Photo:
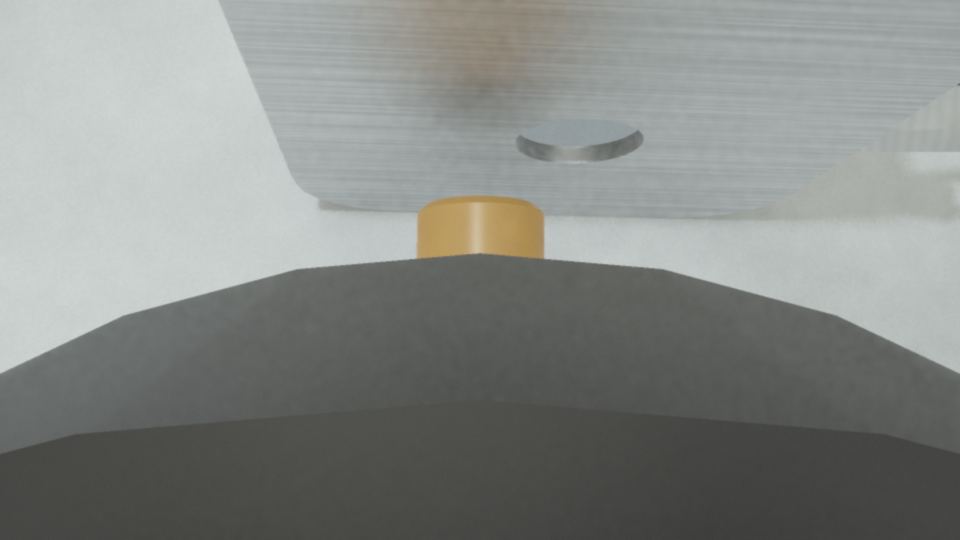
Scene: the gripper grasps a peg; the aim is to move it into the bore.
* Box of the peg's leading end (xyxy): [425, 195, 536, 217]
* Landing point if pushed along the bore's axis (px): [480, 145]
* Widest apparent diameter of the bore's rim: 128 px
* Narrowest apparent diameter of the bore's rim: 44 px
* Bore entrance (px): [578, 142]
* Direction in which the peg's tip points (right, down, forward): [0.00, -0.99, 0.13]
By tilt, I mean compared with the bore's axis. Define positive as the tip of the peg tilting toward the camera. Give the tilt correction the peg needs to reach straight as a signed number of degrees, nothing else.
-4
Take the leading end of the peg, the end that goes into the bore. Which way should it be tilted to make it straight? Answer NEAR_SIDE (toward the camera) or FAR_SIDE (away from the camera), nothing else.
FAR_SIDE
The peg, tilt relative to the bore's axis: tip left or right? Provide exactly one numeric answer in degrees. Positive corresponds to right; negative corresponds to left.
0
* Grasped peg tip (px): [480, 207]
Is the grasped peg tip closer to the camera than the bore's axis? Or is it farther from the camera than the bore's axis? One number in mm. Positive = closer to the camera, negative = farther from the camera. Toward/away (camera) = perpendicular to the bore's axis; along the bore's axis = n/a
-0.4
